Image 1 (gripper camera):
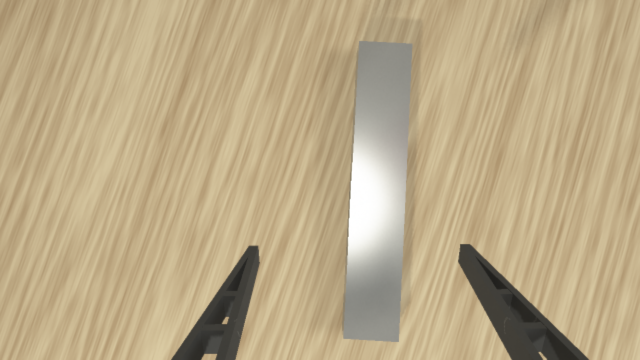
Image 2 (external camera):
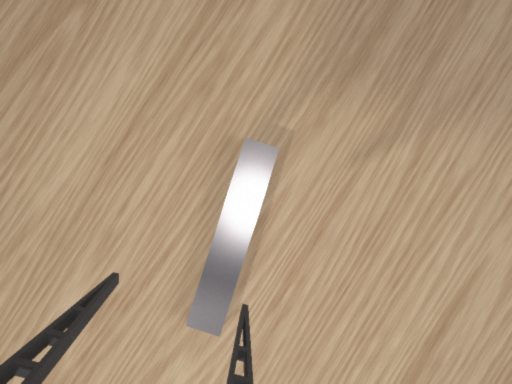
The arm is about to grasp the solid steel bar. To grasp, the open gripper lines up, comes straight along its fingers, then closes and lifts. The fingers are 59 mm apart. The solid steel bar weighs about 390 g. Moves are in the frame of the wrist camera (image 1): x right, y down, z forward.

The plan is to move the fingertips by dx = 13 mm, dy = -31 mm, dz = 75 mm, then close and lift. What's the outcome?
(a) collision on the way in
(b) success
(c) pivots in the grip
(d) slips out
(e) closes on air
b

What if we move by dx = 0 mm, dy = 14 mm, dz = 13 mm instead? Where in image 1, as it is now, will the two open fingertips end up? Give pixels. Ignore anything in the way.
(264, 291) and (445, 290)

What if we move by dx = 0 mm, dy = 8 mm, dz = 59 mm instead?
(279, 248) and (413, 247)

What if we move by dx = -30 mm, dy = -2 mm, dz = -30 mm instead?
(104, 269) and (369, 267)

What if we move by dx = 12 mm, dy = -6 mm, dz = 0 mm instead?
(299, 235) and (499, 233)
